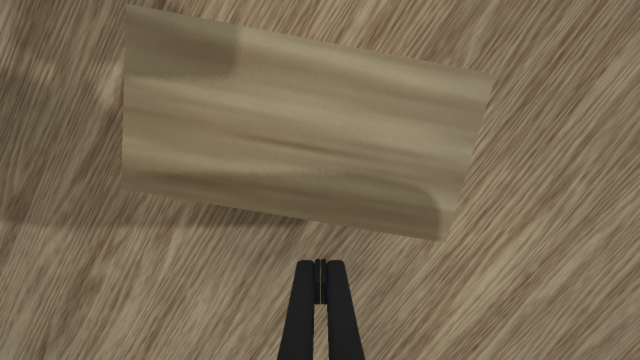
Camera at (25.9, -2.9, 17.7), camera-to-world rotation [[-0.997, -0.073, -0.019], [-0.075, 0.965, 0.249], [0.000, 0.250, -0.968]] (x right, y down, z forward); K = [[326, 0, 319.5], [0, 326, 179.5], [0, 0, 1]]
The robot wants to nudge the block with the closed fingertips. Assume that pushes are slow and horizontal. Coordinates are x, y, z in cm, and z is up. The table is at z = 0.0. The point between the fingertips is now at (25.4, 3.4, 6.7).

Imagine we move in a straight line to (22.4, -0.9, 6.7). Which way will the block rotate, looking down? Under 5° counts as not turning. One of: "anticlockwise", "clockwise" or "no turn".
anticlockwise

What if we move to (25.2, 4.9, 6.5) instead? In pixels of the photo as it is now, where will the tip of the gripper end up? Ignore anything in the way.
(323, 299)

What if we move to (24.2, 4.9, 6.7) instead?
(349, 305)
